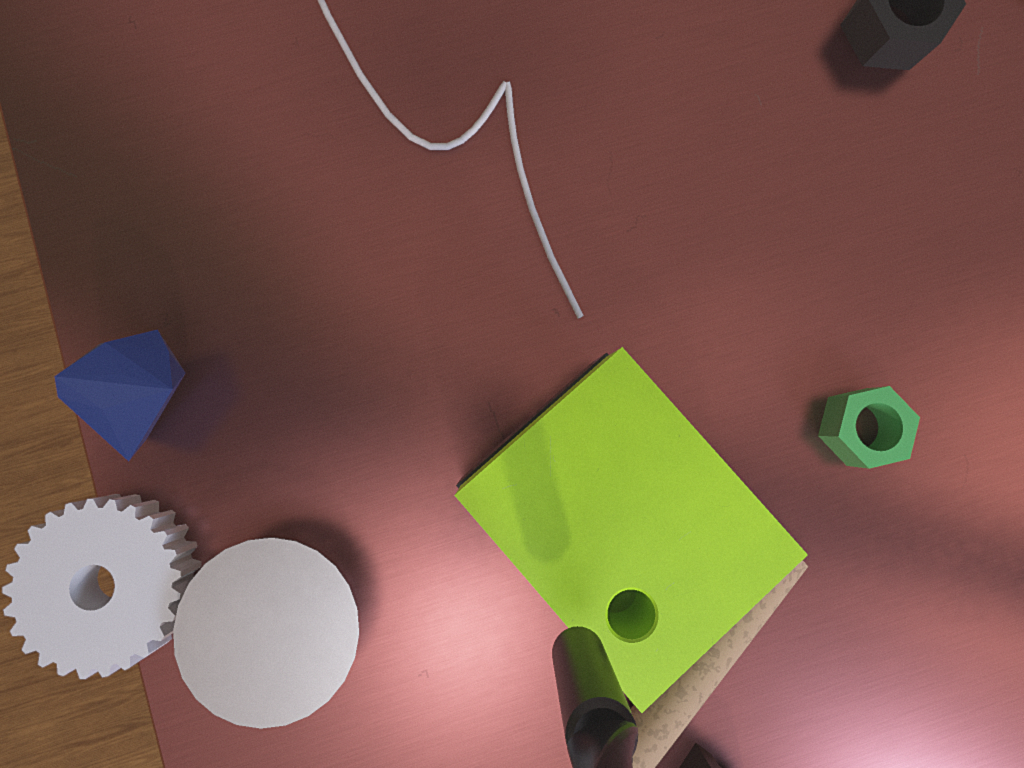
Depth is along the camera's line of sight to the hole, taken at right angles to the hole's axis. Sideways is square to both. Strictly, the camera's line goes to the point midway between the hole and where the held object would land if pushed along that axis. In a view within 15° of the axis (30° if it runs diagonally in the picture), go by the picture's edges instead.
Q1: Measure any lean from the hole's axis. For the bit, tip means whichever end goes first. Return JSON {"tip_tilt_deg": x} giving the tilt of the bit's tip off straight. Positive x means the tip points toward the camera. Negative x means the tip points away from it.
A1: {"tip_tilt_deg": -2}
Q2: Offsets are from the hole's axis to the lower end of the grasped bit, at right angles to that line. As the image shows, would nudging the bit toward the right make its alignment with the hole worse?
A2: No
